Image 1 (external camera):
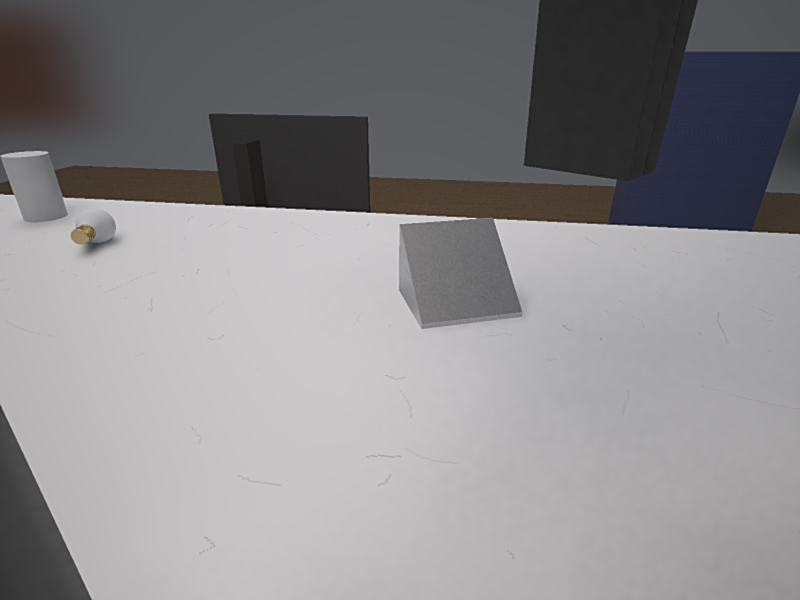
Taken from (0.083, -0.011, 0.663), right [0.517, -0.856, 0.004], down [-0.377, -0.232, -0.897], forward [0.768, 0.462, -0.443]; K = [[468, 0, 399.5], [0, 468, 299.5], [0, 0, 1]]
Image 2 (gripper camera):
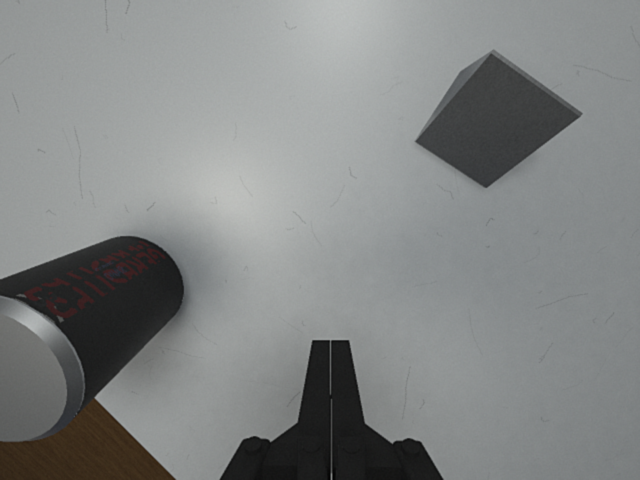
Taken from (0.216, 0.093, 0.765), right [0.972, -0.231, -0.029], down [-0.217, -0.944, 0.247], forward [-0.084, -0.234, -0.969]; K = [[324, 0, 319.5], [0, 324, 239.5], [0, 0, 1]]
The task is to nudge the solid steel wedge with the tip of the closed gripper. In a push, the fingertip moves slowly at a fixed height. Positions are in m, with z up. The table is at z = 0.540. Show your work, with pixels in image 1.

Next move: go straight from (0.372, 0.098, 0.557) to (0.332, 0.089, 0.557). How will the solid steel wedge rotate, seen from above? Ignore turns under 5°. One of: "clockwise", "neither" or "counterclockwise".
Center of mass: (454, 275)
Path: (481, 242) to (470, 263)
Looking along the push, its line passes 0.007 m left of the center of mass.
Pushing on the left turns it clockwise.
Answer: clockwise
